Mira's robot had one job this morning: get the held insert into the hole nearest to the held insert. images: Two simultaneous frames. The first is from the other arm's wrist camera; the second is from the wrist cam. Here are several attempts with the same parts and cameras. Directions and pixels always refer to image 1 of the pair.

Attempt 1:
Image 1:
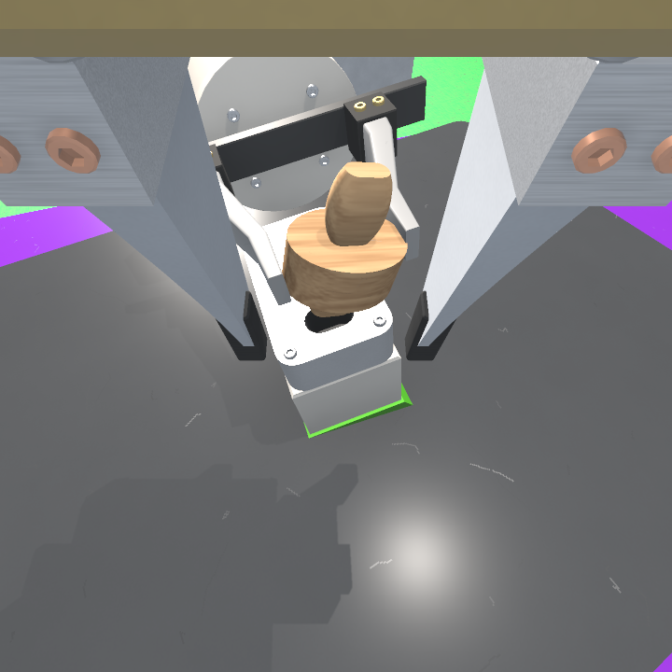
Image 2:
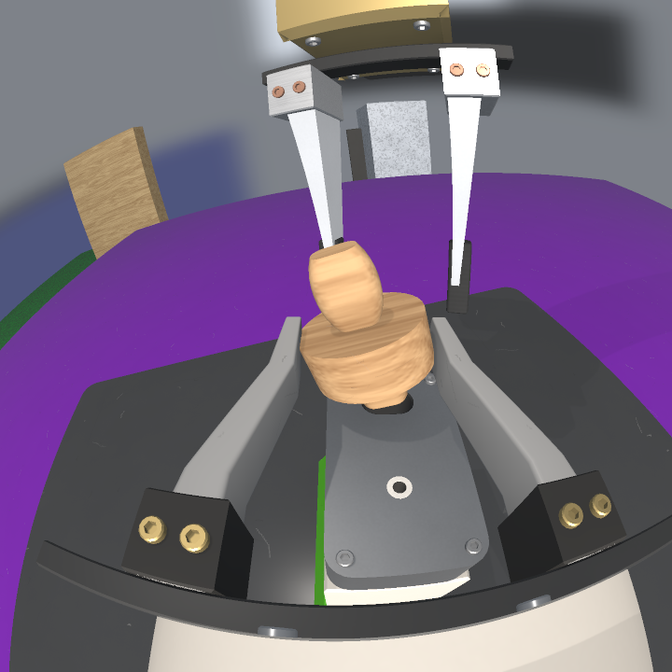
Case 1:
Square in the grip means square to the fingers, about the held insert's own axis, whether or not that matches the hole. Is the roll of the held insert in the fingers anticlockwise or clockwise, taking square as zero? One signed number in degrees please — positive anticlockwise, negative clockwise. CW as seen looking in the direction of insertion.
-3
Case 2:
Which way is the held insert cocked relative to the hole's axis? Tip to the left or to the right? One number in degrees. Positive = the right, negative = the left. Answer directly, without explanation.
-19
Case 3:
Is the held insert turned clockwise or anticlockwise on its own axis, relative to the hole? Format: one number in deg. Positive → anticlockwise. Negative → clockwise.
-2
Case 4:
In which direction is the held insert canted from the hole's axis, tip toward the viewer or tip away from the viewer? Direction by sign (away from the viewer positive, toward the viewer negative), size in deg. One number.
-1
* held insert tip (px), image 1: (329, 307)
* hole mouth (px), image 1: (329, 316)
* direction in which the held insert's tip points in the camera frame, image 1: [-0.19, 0.61, 0.77]

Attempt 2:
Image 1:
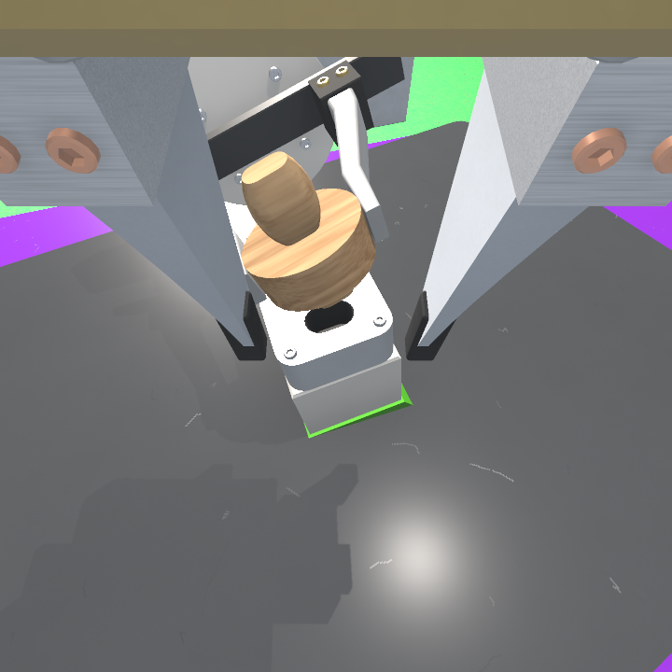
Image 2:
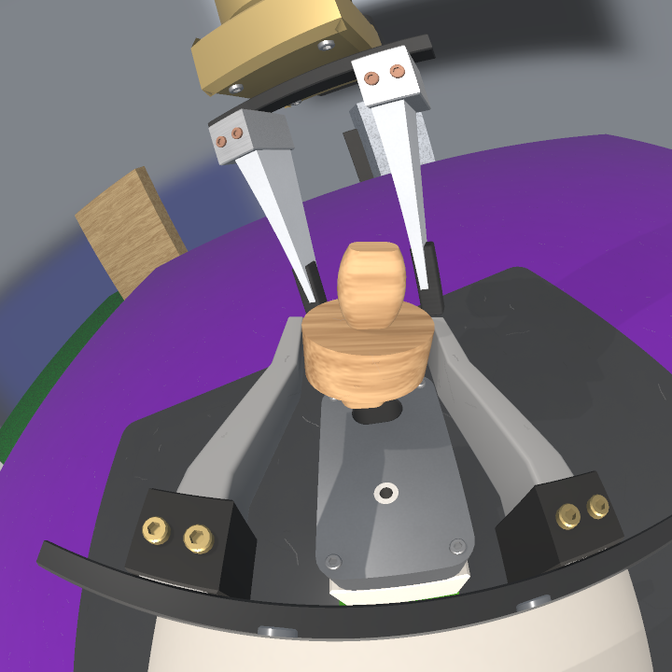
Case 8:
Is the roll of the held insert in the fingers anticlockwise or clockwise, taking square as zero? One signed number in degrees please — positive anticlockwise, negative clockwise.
4
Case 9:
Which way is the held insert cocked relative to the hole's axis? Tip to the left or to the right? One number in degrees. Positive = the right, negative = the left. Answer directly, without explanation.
11
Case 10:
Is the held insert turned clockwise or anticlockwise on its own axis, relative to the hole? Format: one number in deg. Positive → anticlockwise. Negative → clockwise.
4
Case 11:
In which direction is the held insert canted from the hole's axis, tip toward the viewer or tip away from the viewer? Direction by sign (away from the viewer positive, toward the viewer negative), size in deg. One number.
1
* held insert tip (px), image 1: (334, 293)
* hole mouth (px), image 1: (329, 316)
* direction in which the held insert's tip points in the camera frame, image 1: [0.31, 0.48, 0.82]
